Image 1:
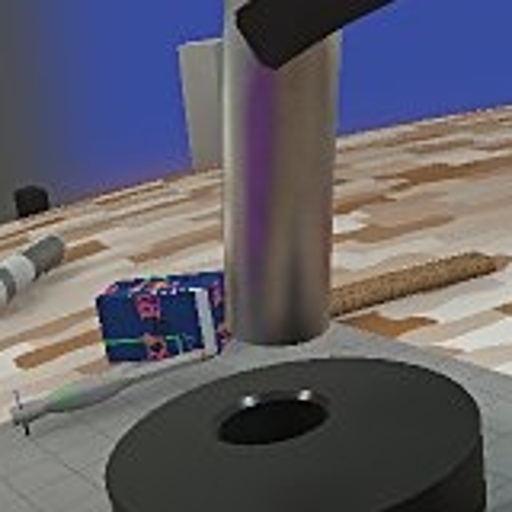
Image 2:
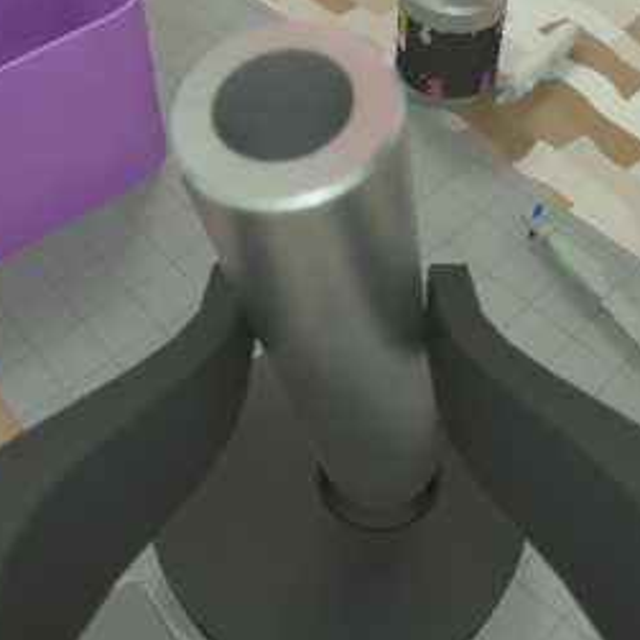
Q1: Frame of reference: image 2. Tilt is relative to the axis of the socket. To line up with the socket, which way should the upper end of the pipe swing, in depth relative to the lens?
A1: Away from the lens
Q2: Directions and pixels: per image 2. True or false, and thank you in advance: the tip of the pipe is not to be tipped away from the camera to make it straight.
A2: True
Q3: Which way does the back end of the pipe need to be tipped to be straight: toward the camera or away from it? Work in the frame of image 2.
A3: The back end needs to be tipped away from the camera.
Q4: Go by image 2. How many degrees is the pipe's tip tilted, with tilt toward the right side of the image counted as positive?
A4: 6.2°
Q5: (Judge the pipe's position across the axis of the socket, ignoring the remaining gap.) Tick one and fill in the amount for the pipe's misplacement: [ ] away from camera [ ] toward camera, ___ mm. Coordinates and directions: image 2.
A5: Toward camera, 6.3 mm
